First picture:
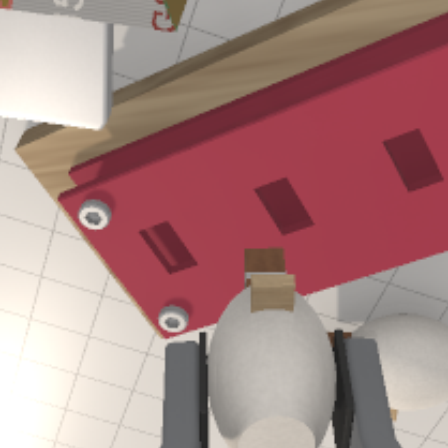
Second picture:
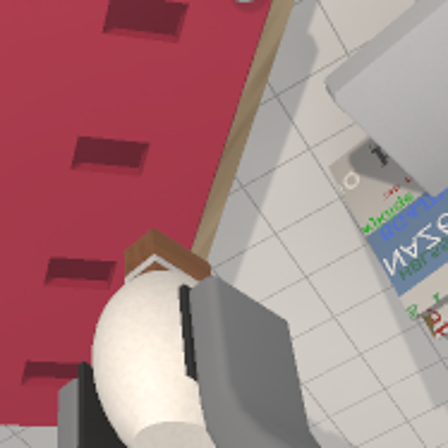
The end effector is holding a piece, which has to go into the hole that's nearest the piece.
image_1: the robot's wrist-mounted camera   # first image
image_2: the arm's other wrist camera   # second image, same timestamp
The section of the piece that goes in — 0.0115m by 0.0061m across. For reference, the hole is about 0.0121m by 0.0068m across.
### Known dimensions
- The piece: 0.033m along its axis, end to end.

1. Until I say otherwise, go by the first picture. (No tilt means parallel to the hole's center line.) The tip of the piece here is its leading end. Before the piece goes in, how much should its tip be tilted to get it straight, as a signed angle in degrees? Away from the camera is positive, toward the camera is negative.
+2°
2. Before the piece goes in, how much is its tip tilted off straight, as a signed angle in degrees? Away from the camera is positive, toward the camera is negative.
-2°
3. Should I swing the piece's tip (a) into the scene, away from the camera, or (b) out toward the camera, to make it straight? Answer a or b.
a
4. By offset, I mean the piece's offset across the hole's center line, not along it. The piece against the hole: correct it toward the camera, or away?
away
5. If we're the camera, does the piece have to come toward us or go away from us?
away from us
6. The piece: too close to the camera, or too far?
Too close
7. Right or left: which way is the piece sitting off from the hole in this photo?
left
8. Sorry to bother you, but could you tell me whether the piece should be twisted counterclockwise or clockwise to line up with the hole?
Counterclockwise
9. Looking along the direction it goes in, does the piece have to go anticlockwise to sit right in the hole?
Yes
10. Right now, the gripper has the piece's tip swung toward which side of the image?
Left
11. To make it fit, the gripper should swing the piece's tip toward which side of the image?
Right
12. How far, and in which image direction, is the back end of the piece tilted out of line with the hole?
8° to the right
